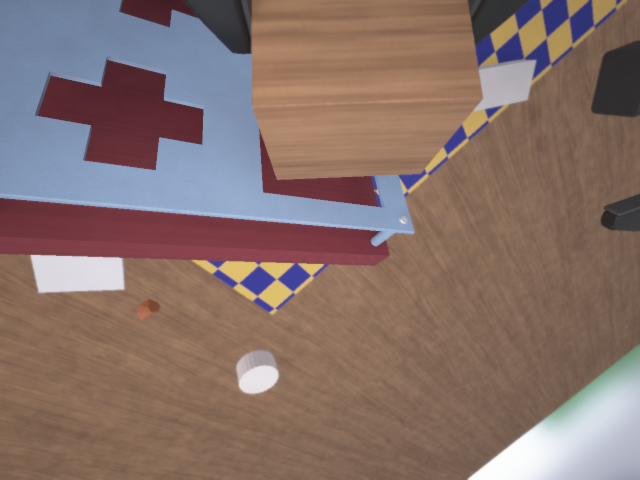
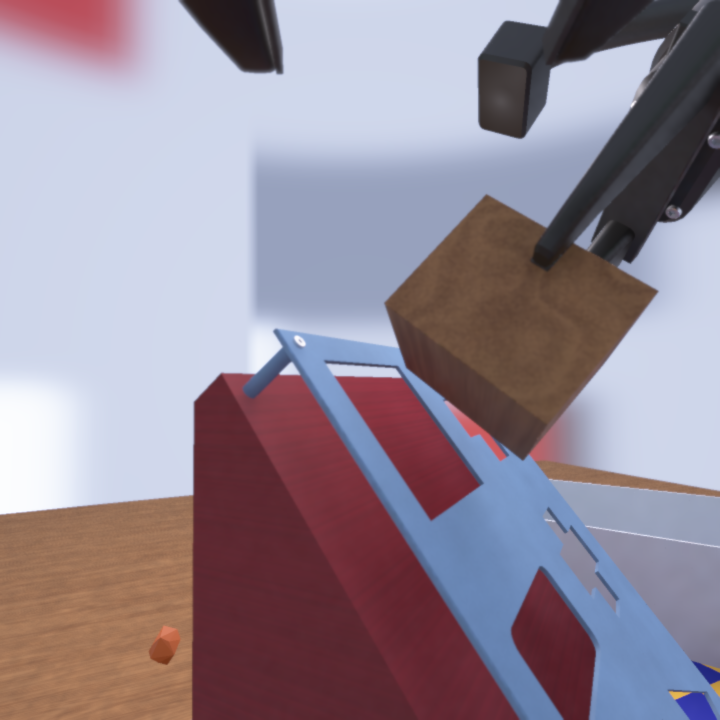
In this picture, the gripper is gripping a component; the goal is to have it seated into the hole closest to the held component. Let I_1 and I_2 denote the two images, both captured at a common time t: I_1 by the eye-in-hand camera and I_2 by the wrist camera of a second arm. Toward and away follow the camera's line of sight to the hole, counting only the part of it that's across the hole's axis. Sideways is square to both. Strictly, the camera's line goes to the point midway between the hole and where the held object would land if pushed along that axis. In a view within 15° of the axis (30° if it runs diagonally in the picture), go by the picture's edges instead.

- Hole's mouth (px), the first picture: (320, 148)
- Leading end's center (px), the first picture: (344, 111)
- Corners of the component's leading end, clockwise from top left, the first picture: (274, 53), (406, 49), (420, 174), (277, 180)
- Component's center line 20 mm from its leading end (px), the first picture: (349, 76)
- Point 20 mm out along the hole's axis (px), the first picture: (341, 114)
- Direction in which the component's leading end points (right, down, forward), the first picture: [-0.01, 0.18, 0.98]
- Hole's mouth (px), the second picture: (411, 427)
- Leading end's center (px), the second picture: (459, 389)
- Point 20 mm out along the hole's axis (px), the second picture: (457, 390)
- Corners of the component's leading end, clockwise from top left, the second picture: (383, 303), (547, 425), (523, 461), (405, 367)
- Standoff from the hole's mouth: 21.1 mm
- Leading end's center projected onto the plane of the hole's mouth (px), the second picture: (410, 429)
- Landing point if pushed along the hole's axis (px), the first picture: (322, 147)

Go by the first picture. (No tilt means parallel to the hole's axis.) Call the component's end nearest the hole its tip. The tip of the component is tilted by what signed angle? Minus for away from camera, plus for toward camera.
-25°

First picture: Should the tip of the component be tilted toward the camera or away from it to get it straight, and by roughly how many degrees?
Toward the camera, 25°

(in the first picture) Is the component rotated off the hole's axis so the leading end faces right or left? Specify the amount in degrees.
13° right

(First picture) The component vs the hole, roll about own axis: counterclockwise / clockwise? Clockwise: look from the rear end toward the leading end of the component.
Clockwise

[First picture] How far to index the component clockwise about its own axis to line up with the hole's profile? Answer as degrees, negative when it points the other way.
-2

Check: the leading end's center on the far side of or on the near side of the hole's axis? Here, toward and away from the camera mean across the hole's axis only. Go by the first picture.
Far side

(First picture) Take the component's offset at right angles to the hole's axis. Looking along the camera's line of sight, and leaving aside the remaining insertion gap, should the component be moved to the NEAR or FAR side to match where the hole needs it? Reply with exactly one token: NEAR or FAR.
NEAR

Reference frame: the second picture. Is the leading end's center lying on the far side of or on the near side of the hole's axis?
Near side

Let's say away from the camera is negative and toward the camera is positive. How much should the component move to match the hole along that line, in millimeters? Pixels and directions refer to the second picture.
-1.2 mm
